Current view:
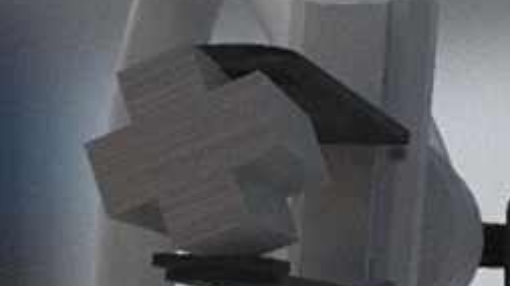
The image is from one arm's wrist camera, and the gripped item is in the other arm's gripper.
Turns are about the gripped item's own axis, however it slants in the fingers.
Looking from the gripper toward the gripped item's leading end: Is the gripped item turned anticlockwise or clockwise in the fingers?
clockwise
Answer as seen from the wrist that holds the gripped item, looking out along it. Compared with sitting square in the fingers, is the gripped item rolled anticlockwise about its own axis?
no
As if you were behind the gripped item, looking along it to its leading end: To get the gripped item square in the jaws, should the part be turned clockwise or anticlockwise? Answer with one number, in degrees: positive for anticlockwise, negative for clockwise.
22.6
